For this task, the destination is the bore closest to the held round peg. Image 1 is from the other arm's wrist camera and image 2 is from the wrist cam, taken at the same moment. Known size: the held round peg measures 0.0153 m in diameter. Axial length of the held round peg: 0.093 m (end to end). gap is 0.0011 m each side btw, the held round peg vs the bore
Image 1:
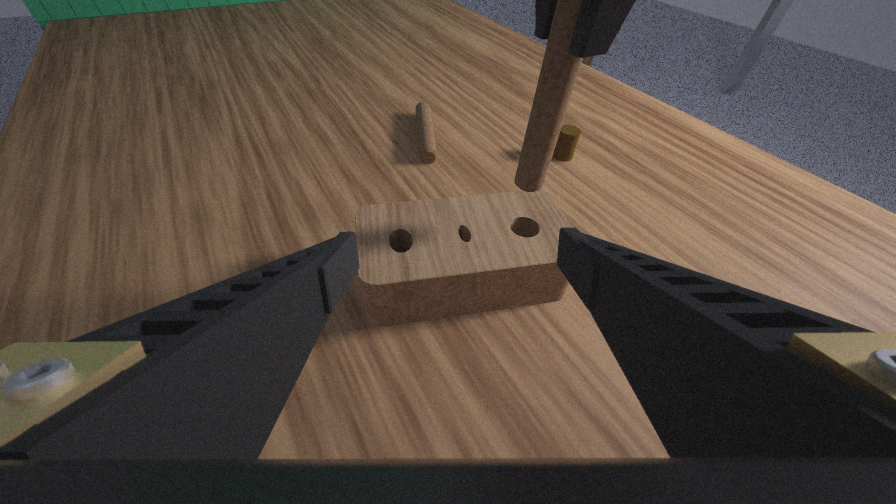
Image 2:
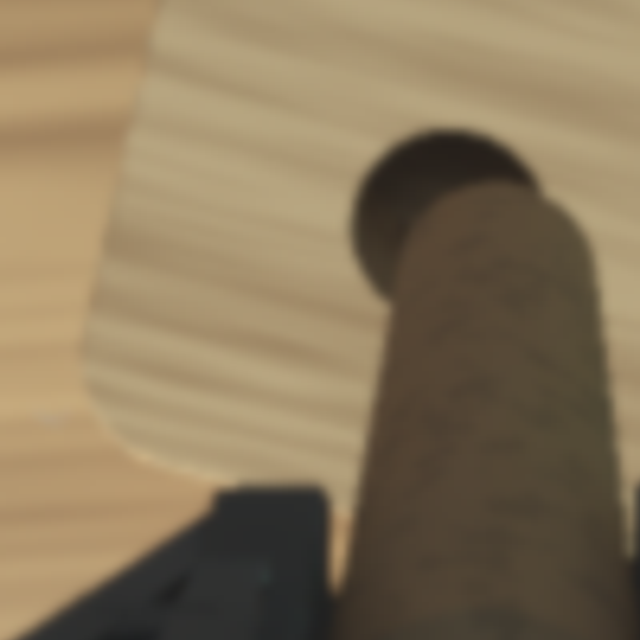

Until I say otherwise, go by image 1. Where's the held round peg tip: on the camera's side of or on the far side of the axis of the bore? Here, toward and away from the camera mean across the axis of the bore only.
far side

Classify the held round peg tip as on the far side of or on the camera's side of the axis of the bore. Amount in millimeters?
far side, 1 mm

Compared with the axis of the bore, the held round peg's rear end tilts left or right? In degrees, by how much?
right, 1.2°
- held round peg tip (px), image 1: [527, 185]
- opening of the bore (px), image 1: [524, 226]
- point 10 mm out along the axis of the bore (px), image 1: [528, 213]
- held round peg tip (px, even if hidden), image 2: [497, 276]
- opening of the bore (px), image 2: [449, 228]
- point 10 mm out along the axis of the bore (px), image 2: [448, 252]
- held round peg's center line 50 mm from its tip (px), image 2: [490, 481]
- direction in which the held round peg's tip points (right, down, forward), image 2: [0.04, -0.37, 0.93]
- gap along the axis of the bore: 28 mm
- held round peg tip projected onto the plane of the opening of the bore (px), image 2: [495, 205]
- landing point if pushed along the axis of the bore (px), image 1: [518, 223]

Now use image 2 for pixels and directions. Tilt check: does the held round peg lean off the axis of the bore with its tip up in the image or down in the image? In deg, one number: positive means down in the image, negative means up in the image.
-1.0
